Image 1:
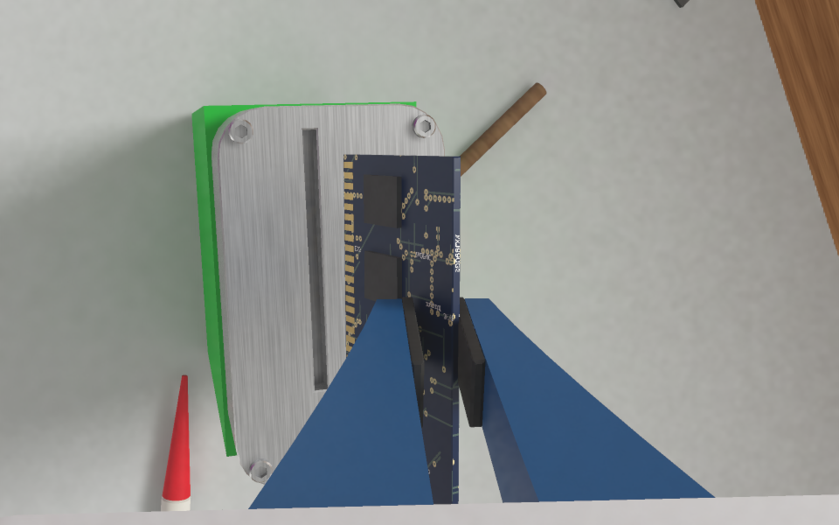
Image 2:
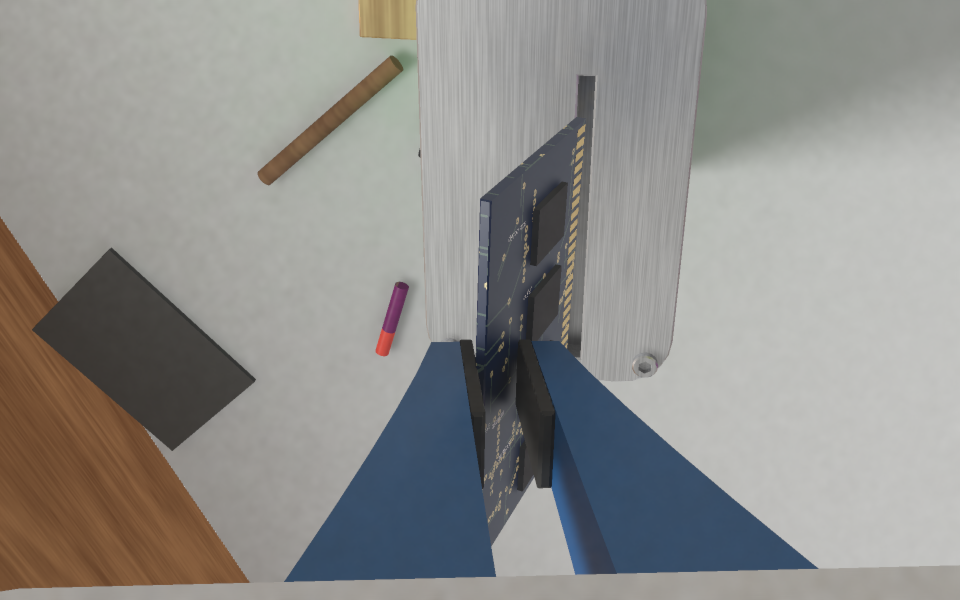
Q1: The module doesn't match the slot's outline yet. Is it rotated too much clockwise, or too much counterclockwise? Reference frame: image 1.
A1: It's rotated too much clockwise.

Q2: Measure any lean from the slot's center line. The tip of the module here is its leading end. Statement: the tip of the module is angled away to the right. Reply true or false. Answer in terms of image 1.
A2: false

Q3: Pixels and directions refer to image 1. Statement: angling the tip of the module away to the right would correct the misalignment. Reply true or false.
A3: true

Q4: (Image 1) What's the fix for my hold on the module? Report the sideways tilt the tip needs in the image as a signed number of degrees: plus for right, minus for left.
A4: 16°

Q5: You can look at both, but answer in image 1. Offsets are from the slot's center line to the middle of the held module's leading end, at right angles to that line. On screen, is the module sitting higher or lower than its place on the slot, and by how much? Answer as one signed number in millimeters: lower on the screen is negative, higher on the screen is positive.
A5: -4 mm

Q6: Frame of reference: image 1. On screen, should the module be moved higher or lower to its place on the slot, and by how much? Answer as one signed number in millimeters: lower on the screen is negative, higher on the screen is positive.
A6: +4 mm

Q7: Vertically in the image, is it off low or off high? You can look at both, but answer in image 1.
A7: Low
